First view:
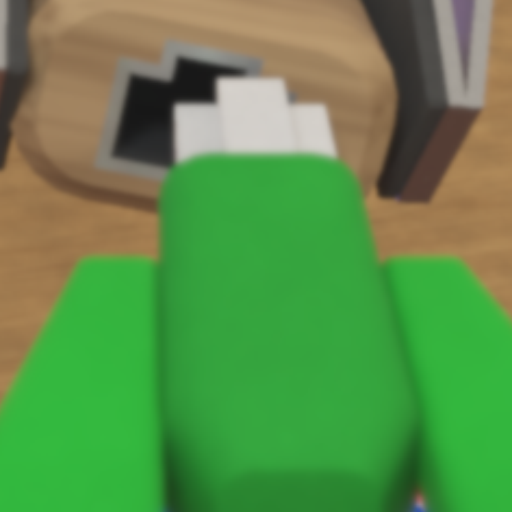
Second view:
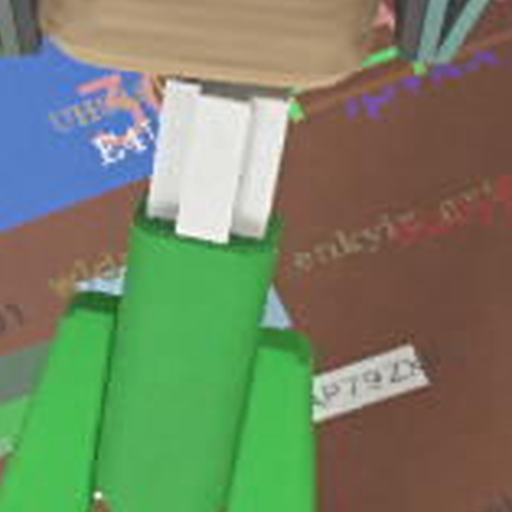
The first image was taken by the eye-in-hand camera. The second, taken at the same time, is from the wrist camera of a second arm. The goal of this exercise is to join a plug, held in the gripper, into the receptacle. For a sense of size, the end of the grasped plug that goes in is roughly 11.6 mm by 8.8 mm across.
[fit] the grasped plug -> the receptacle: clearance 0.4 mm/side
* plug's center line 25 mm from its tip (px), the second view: [194, 299]
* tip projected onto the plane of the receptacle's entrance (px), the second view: [236, 53]

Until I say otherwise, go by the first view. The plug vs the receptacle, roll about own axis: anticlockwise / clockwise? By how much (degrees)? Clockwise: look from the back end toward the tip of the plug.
13° anticlockwise

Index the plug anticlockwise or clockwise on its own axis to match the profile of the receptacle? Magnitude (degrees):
13° clockwise
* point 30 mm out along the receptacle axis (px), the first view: [215, 284]
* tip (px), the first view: [248, 142]
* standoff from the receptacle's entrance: 2.4 mm
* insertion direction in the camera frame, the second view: [0.15, -0.90, -0.42]

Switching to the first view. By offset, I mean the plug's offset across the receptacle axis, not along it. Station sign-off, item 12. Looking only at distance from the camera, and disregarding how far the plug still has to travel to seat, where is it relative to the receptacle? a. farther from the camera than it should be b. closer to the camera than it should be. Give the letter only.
a

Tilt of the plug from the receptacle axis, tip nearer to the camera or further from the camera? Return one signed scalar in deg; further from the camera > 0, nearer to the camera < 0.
-2

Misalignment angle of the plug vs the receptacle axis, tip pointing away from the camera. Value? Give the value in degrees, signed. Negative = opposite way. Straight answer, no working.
-2
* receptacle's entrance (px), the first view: [195, 130]
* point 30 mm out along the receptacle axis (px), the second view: [154, 321]
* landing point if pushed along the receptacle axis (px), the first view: [246, 132]
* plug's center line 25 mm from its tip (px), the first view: [267, 285]

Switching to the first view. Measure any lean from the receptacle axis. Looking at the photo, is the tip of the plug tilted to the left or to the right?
To the right.
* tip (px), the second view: [232, 76]
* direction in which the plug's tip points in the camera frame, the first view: [0.00, -0.38, 0.92]
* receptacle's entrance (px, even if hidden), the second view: [193, 46]

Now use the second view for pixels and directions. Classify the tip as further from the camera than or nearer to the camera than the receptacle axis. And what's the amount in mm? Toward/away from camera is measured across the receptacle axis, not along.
0.2 mm nearer
